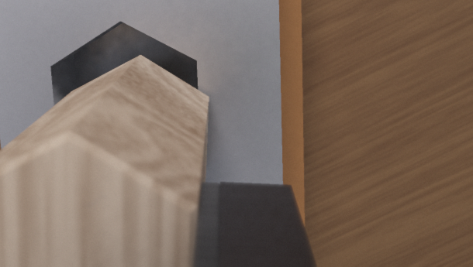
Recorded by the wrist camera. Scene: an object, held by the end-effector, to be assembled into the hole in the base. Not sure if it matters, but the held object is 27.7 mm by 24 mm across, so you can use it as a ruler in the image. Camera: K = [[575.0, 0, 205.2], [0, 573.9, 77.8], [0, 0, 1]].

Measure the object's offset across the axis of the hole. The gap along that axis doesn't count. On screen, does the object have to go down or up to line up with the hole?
Up
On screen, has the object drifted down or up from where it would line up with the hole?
Down
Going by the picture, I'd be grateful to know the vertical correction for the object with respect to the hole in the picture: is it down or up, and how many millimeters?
Up, 4.7 mm
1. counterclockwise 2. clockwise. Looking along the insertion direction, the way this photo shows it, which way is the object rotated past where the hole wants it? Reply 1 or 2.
2
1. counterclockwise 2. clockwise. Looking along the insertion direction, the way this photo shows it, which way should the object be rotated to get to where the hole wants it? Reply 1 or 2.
1
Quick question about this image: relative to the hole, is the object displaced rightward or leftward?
It's displaced rightward.
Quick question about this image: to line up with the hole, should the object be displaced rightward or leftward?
It should be displaced leftward.
